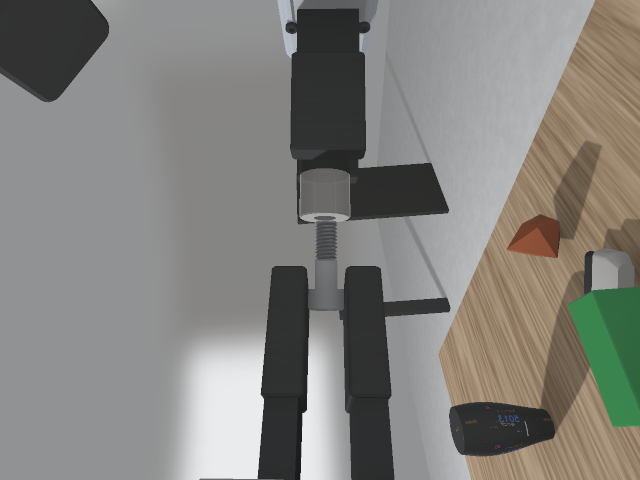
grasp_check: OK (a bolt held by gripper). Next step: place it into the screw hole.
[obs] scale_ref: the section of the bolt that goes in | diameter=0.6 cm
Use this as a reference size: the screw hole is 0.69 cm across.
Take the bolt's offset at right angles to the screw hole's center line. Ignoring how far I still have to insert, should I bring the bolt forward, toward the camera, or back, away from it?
I should bring it back.

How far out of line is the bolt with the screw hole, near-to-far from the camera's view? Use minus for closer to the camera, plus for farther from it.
-16.7 mm

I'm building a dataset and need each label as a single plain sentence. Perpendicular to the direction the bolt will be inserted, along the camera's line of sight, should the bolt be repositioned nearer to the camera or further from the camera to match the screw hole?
It should be repositioned further from the camera.
